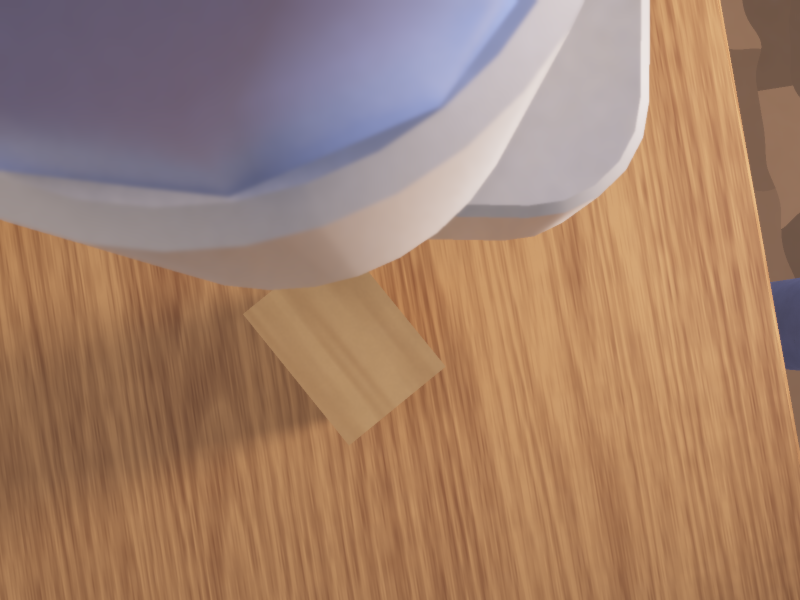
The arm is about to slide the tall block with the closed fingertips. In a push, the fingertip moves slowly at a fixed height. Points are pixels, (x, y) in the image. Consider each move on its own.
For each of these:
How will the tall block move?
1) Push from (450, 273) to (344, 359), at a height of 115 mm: It starts to tip over.
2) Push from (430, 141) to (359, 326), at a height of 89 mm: It starts to tip over.
